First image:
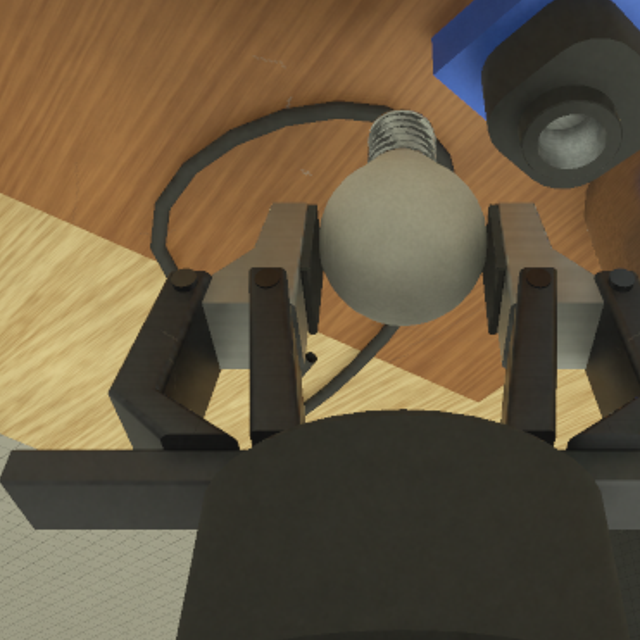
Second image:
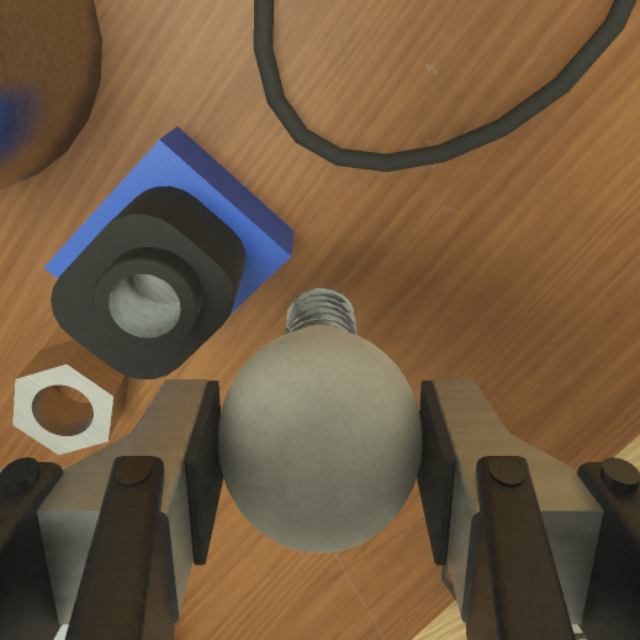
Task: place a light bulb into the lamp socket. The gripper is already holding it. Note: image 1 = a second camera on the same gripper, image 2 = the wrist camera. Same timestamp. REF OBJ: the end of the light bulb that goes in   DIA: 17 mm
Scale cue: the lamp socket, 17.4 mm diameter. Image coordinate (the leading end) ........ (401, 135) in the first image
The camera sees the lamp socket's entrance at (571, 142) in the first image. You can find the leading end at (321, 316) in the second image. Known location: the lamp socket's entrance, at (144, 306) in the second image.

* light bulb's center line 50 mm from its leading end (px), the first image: (403, 280)
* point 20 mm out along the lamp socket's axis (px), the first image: (585, 195)
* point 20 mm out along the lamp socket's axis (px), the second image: (115, 354)
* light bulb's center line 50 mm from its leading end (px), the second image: (319, 486)
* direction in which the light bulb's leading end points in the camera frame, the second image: [0.01, -0.32, 0.95]
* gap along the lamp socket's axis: 0 mm
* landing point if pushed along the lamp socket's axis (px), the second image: (321, 315)
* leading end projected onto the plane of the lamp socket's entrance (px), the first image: (401, 134)

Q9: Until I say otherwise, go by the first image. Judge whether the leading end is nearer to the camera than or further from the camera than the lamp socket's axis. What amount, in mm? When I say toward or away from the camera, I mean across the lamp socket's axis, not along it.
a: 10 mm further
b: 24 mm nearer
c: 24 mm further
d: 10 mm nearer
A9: d

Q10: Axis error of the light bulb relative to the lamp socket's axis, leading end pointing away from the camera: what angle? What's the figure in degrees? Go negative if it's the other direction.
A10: 1

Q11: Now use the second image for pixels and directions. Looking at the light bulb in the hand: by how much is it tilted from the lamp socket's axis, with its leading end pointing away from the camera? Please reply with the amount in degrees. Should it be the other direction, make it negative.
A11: -1
